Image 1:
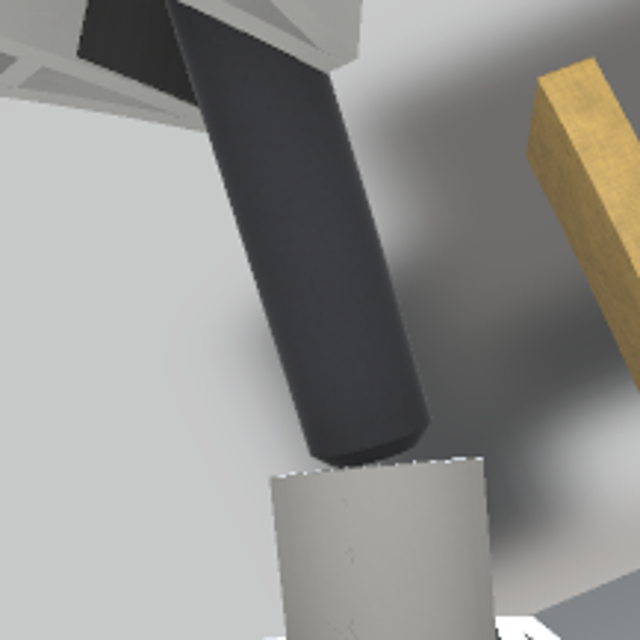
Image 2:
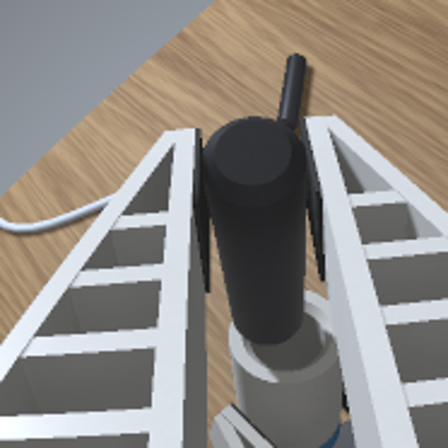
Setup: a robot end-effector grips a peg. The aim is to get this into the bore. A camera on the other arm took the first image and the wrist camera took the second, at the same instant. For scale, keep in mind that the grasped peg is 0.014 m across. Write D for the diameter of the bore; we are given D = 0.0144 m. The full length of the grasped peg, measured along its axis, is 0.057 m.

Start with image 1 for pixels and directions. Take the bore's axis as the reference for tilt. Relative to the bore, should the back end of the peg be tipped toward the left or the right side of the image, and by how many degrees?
Toward the right side, 11 degrees

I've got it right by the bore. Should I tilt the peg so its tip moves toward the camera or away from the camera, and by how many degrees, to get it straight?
Tip toward the camera, 11°

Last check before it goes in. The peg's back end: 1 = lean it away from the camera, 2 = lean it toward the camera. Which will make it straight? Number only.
1

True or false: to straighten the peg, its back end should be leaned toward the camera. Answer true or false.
false

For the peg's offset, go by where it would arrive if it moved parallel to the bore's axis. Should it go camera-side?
Yes.

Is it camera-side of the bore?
No.

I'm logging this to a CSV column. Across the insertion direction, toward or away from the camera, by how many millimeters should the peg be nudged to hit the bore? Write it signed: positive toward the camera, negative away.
5.0
